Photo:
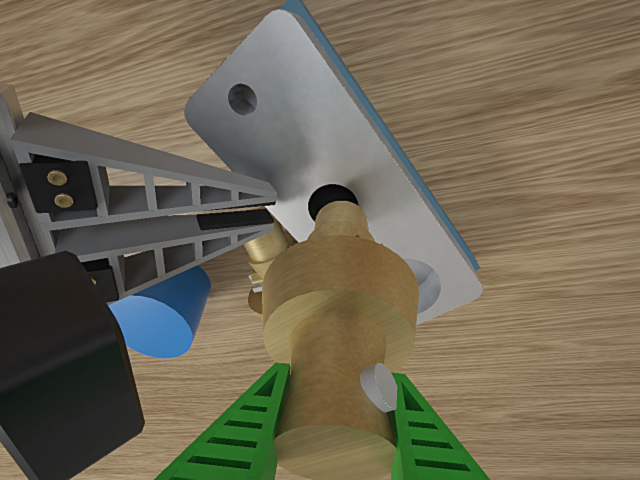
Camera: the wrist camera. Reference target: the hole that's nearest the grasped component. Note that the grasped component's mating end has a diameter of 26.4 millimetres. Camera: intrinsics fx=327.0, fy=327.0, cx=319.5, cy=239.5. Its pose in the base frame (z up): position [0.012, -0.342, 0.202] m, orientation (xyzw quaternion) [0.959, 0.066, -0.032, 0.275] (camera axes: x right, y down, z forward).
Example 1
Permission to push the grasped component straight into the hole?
Not yet. Tilt the grasped component's tail end 2.9° to the near side, pivoting on its tip. Shift the grasped component 5.2 mm left and 2.3 mm to the near side. Then push it straight in.
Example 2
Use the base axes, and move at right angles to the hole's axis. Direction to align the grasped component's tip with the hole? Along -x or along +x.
-x
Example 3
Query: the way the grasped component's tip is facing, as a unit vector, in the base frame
[-0.03, 0.05, -1.00]
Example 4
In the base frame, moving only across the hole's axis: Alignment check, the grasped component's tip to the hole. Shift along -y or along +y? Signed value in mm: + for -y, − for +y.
-2.1
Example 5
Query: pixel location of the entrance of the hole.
(333, 207)
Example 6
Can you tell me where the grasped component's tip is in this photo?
(341, 222)
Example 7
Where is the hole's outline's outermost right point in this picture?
(358, 210)
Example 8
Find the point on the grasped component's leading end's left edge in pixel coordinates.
(317, 220)
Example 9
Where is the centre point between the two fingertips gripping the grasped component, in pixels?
(338, 378)
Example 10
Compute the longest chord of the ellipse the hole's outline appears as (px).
51 px
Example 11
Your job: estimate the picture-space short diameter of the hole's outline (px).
46 px
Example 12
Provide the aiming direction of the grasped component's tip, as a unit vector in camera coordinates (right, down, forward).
[0.07, -0.57, 0.82]
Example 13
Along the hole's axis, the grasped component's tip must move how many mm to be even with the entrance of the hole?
11.0 mm
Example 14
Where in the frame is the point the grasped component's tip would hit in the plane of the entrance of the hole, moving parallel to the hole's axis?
(342, 212)
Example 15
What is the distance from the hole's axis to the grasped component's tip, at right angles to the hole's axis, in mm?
5.7 mm
